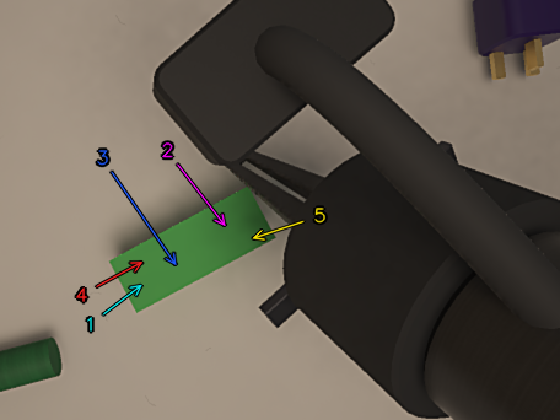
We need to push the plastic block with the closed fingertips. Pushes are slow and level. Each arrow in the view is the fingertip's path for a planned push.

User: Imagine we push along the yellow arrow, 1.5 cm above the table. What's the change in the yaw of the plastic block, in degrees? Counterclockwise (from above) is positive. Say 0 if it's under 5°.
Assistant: 0
